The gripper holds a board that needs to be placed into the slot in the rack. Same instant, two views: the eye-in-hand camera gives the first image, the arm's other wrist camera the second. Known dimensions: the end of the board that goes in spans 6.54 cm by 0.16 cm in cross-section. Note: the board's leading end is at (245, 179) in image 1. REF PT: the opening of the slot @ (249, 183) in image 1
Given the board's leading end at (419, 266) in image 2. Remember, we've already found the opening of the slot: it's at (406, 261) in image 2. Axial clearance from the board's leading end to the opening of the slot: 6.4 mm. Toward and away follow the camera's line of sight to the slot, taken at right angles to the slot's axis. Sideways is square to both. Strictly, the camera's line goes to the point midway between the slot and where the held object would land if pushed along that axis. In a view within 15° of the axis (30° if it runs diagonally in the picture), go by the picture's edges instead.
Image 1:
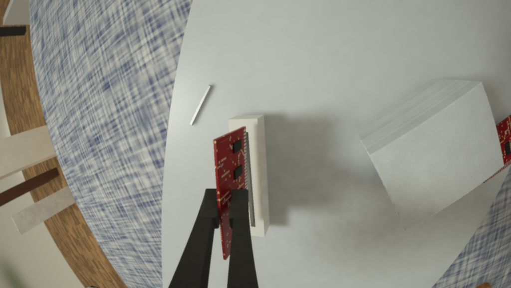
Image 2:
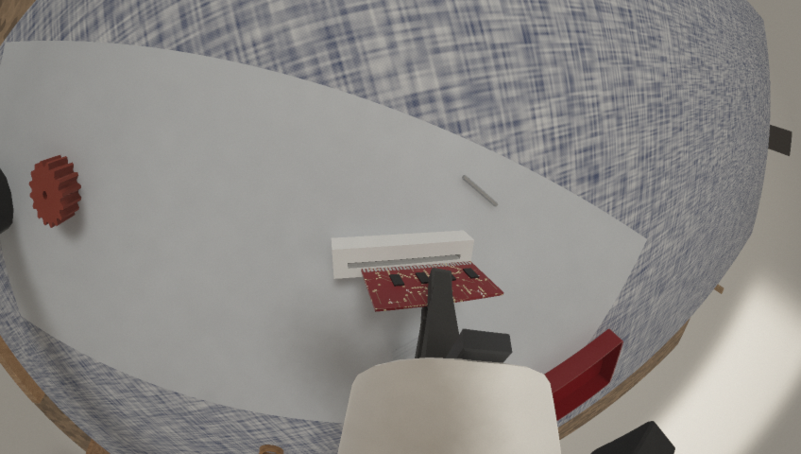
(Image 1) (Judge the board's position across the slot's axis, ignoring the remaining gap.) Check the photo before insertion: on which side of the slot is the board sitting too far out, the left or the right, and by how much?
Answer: The left, 3.2 mm
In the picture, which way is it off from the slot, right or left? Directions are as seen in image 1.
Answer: left
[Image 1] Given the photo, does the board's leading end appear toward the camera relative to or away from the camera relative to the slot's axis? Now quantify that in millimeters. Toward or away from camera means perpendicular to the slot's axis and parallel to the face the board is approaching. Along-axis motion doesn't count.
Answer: 4.5 mm toward
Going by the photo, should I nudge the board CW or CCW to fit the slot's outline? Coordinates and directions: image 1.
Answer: Nudge it 2° CCW.
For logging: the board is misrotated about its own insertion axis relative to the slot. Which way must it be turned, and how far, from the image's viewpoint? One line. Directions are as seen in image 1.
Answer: counterclockwise 2 degrees
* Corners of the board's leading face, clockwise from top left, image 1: (243, 128), (246, 128), (248, 223), (246, 223)
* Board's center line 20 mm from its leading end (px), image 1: (233, 193)
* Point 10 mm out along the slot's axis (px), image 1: (244, 190)
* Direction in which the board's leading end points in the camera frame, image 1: [0.30, -0.24, 0.92]
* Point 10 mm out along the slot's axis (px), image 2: (411, 270)
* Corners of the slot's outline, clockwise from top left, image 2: (347, 263), (460, 254), (460, 259), (347, 268)
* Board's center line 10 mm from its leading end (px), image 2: (425, 274)
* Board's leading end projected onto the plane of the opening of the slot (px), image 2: (416, 260)
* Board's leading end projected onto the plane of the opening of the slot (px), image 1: (249, 175)
